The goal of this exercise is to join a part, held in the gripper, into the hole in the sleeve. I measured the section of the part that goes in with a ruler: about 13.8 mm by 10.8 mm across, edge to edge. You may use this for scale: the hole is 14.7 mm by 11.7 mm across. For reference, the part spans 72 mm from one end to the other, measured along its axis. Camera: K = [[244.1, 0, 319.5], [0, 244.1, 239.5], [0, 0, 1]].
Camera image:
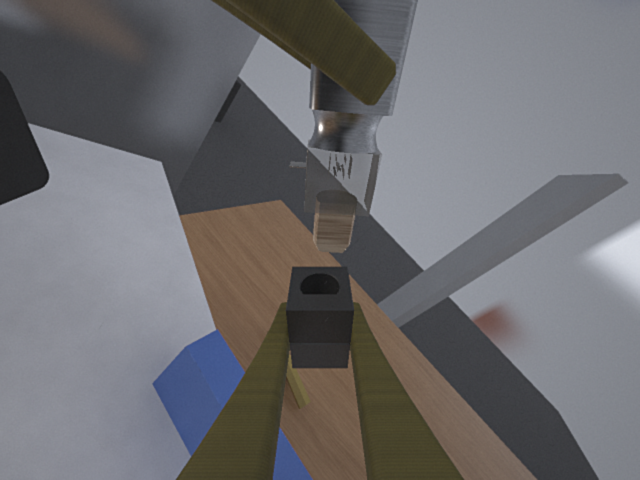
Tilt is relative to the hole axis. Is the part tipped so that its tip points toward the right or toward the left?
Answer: Its tip points toward the left.
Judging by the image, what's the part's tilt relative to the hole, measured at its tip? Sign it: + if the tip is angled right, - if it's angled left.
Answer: -4°
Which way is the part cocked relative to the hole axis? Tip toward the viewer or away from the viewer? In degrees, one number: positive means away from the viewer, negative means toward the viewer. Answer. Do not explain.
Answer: 2
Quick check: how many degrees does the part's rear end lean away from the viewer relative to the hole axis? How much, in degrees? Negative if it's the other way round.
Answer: -2
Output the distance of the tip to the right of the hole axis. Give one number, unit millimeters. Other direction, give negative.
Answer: 3.8
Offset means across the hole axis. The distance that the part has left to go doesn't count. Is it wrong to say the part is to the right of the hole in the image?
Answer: No
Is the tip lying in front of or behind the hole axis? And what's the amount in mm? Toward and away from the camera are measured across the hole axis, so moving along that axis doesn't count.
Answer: 8.5 mm behind
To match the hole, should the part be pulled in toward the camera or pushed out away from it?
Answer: Pulled in
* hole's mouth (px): [320, 285]
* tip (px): [330, 247]
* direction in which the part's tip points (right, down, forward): [-0.08, 0.82, 0.57]
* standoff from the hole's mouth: 11.5 mm
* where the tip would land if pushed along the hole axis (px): [329, 270]
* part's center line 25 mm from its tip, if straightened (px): [332, 184]
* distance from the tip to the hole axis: 9.3 mm
